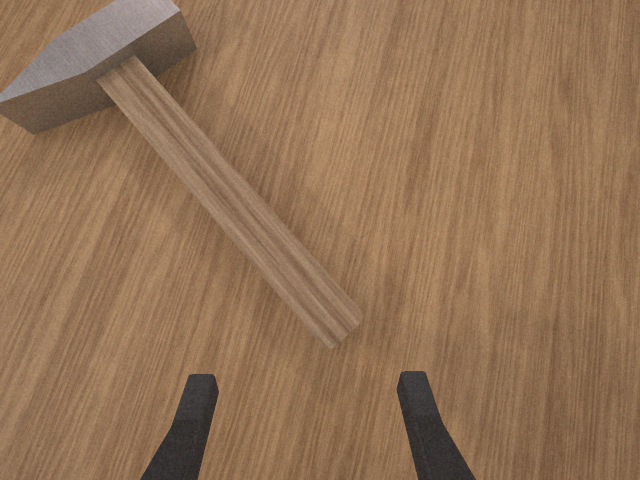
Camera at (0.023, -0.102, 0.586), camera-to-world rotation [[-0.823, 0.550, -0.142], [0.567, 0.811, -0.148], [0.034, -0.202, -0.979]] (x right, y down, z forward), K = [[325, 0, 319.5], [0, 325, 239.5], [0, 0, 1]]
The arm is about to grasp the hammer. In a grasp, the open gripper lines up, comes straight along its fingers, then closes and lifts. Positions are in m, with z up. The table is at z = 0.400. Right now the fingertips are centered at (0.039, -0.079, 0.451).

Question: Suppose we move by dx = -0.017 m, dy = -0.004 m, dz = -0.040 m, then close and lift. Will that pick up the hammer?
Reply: No.

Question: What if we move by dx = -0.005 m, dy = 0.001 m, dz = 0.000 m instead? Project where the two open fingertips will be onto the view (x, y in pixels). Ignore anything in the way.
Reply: (230, 376) and (409, 374)

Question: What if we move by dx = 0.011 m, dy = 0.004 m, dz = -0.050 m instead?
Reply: (229, 381) and (361, 379)
